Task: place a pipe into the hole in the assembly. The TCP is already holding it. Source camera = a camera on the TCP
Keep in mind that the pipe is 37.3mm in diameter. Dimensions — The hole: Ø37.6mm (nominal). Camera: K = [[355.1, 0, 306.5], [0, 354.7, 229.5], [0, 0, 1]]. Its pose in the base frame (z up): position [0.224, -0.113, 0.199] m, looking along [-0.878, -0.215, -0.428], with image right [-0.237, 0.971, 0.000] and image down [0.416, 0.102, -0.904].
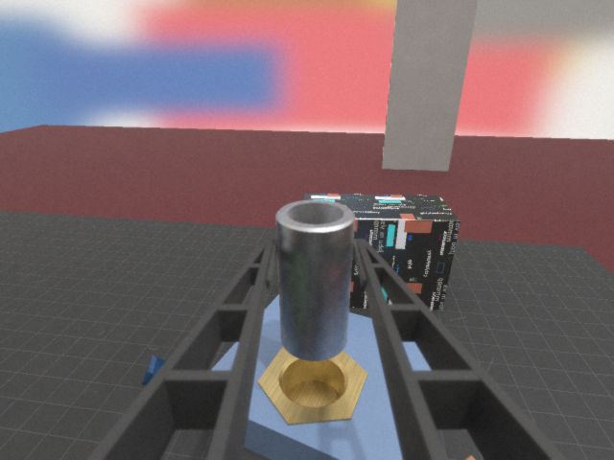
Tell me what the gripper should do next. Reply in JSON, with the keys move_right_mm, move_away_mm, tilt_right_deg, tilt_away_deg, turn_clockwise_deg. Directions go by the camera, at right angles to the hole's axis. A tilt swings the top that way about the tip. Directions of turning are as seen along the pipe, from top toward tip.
{"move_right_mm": 0.0, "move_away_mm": 0.0, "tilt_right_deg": 0, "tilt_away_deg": 0, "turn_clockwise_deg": 0}
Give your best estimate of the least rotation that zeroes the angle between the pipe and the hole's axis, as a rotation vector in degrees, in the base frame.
[0, 0, 0]
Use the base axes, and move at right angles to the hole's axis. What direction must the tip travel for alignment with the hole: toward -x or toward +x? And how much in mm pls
0.0 mm
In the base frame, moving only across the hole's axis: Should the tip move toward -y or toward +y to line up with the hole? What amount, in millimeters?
0.0 mm
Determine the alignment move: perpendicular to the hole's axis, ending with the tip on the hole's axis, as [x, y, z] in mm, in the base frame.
[0.0, 0.0, 0.0]
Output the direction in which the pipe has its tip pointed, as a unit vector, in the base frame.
[0.00, 0.00, -1.00]
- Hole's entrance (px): [313, 377]
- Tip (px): [314, 336]
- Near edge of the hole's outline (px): [313, 404]
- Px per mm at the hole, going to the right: 1.7
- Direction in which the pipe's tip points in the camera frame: [0.00, 0.90, 0.43]
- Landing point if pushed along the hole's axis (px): [313, 377]
